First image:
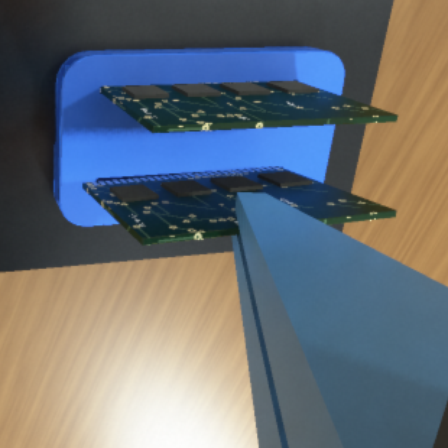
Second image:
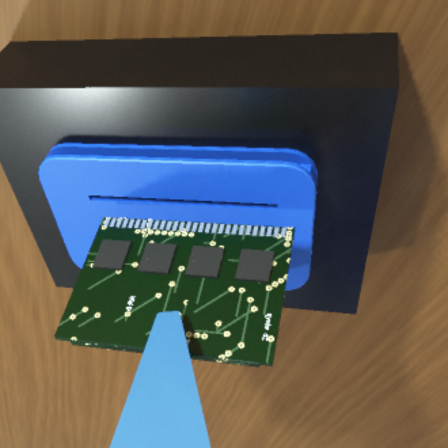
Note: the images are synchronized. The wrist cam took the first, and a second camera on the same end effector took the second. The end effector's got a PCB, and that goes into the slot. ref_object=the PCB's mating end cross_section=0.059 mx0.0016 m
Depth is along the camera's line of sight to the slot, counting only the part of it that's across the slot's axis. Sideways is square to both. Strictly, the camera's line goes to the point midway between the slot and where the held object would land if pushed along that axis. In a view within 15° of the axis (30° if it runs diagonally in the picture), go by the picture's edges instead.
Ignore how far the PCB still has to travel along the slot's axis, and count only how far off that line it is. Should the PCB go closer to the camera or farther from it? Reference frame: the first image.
Farther
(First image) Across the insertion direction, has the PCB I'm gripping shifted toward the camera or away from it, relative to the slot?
It has shifted toward the camera.
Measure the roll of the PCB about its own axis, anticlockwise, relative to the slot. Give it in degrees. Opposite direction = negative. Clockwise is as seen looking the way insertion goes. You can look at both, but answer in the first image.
+1
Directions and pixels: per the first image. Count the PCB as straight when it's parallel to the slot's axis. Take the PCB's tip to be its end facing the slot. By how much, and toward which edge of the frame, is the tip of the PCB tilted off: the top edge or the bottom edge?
6° toward the bottom edge
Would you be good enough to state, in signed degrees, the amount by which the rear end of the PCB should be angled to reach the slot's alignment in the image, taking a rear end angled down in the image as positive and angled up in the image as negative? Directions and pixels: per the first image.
+6°
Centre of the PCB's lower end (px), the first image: (182, 176)
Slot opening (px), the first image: (192, 175)
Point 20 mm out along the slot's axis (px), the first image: (225, 202)
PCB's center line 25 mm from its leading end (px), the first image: (228, 201)
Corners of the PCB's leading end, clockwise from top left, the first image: (85, 182), (274, 165), (273, 171), (85, 187)
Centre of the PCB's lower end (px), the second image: (195, 223)
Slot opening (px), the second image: (179, 202)
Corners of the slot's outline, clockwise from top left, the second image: (89, 195), (275, 204), (275, 209), (91, 200)
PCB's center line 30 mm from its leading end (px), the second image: (170, 306)
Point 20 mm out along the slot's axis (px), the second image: (162, 247)
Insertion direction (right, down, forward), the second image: [0.22, -0.77, 0.60]
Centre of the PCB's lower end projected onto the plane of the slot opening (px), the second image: (199, 209)
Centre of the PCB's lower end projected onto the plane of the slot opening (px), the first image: (173, 168)
